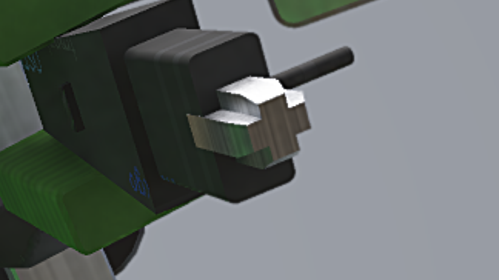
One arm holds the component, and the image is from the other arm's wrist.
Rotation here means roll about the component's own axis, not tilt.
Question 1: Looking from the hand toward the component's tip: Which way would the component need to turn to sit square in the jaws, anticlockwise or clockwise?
clockwise
